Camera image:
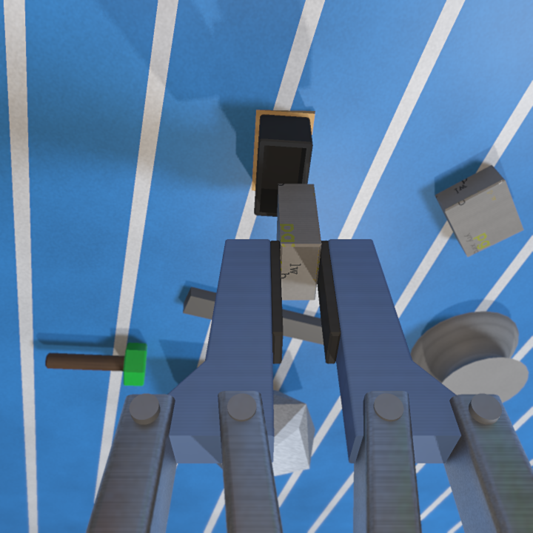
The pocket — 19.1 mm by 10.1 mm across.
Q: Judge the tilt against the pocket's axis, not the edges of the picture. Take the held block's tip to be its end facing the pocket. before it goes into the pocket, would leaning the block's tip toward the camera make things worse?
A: yes
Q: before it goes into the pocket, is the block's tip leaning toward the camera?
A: yes
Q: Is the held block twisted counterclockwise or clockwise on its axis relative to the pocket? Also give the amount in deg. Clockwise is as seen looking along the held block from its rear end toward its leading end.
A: counterclockwise, 3°
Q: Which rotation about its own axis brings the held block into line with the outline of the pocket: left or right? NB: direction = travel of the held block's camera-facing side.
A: right
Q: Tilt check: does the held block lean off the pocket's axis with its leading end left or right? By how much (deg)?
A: left, 1°
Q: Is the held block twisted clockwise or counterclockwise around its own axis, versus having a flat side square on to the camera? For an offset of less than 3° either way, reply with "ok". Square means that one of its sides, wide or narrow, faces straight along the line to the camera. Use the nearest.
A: clockwise
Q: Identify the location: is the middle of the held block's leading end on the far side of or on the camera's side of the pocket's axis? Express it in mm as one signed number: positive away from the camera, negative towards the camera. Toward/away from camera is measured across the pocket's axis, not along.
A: 7
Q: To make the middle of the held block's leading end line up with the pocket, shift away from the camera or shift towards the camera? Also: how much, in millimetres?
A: towards, 7 mm
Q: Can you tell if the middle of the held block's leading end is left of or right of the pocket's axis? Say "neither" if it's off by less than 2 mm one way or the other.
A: right
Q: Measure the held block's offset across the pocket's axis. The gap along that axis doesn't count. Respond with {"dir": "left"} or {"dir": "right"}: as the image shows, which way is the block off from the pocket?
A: {"dir": "right"}
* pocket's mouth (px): [281, 181]
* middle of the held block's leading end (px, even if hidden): [294, 211]
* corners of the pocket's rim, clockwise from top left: [264, 145], [306, 148], [297, 214], [259, 212]
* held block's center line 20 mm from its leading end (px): [298, 268]
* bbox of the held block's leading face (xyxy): [278, 184, 312, 236]
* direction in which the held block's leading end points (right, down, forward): [0.00, -0.70, 0.71]
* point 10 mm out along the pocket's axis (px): [282, 204]
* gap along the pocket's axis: 4 mm
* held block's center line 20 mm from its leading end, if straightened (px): [296, 263]
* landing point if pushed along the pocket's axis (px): [293, 203]
